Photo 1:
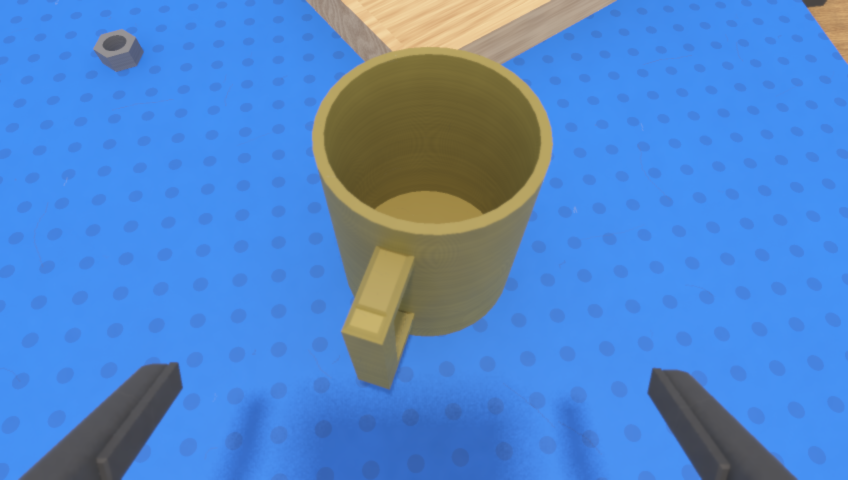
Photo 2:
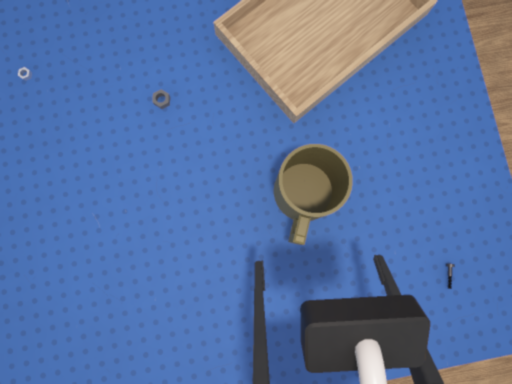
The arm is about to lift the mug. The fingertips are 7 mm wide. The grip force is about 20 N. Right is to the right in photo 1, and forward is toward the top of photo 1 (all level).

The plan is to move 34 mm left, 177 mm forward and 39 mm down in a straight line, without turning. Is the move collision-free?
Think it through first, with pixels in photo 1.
Path of the gripper's tip: [416, 377] to [341, 3]
Height above the table: 92 mm to 53 mm
After 70 mm, a finger hits the mug at [546, 163].
Answer: No.
